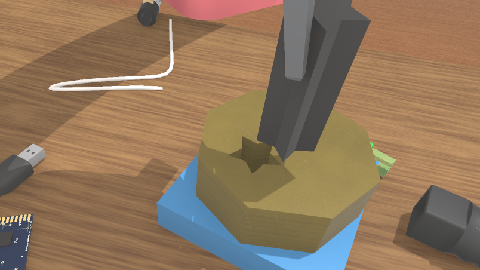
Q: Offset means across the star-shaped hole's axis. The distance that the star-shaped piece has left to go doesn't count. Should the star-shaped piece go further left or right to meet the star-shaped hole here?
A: left

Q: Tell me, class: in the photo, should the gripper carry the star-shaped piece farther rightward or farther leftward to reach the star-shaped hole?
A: It should carry it farther leftward.

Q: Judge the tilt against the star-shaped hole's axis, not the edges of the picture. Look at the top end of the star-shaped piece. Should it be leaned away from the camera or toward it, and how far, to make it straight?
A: Away from the camera, 7 degrees

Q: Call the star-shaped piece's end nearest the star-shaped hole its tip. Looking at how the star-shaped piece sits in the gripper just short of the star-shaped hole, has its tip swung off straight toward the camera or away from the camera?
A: Its tip has swung 7° away from the camera.

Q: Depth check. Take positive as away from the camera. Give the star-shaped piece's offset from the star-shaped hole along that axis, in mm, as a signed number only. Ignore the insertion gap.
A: -2.8

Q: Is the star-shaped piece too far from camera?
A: No
